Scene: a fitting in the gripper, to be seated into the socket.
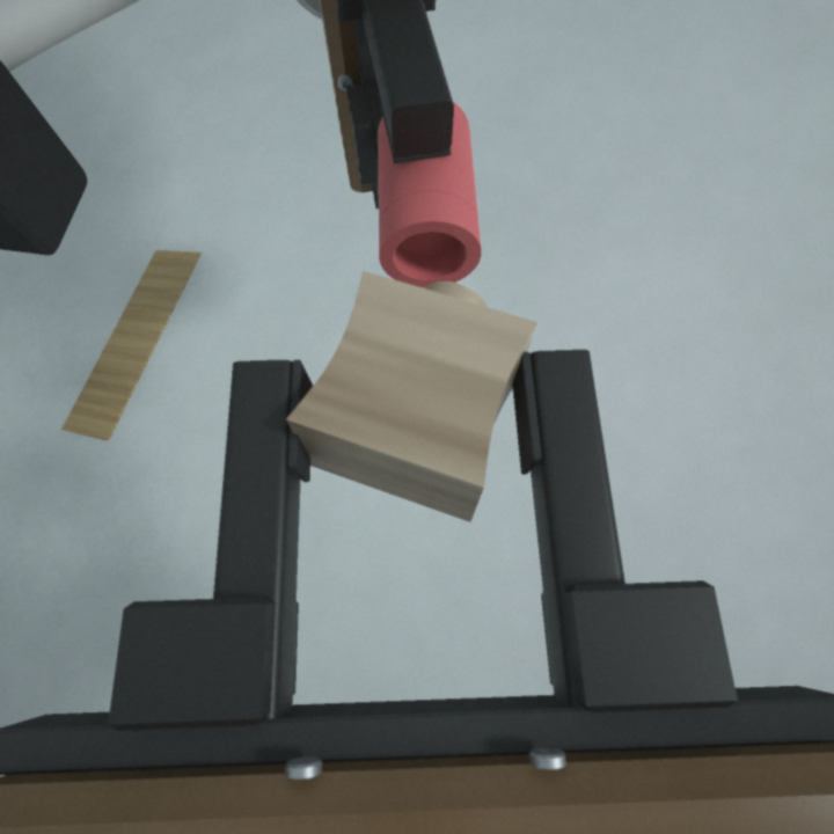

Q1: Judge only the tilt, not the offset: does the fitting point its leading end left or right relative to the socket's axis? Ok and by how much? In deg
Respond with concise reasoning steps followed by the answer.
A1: Leading end at (455, 305)
30 mm back along its center line: (405, 426)
If it were straight, that would be at (464, 438)
The difference has a component of 57.5 px left
At about 5.22 px/mm, that's 57.5 / 5.22 = 11.0 mm
Its back end leans asin(11.0 / 30) = 22° that way, so its leading end points right
So: right, 22°
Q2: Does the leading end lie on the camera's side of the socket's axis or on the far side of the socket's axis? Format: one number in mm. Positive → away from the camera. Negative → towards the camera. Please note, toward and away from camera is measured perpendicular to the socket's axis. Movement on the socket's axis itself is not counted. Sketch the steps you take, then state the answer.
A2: Leading end at (455, 305), socket at (430, 257)
Gap along the axis ≈ 11.7 mm
Pushed straight in, it lands at (451, 260)
Its miss has a component of 4.5 px away from the camera
Scale that way ≈ 2.91 px/mm
Offset = 4.5 / 2.91 = 1.5 mm
So: 1.5
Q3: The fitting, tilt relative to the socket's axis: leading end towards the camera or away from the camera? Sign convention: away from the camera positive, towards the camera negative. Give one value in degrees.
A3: 5
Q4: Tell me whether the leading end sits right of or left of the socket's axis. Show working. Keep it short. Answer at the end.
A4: Leading end at (455, 305), socket at (430, 257)
Gap along the axis ≈ 11.7 mm
Pushed straight in, it lands at (451, 260)
Its miss has a component of 21.6 px right
Scale that way ≈ 4.56 px/mm
Offset = 21.6 / 4.56 = 4.7 mm
So: right
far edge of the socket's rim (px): (432, 279)
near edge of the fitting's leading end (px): (455, 282)
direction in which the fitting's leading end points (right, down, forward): [0.34, -0.85, 0.40]
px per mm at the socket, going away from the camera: 2.9
